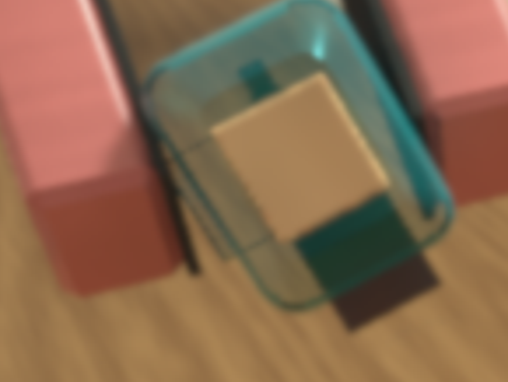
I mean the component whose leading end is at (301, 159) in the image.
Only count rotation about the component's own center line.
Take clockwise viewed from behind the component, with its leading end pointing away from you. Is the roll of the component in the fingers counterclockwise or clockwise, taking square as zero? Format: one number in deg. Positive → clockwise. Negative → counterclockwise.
14

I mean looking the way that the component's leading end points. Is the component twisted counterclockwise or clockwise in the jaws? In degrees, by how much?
Clockwise, 14°
